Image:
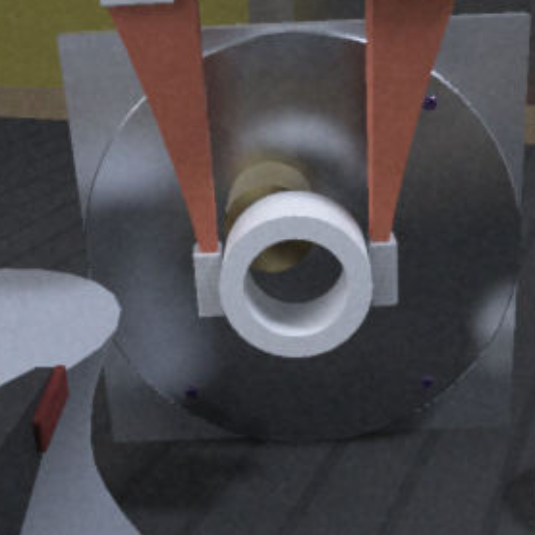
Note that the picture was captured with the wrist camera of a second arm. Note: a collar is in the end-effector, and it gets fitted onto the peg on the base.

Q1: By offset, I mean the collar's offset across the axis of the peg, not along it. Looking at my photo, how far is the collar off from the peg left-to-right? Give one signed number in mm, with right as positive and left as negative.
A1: +7.5 mm

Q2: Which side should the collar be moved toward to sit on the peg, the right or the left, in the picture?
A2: left

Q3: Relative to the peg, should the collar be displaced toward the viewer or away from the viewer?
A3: Toward the viewer
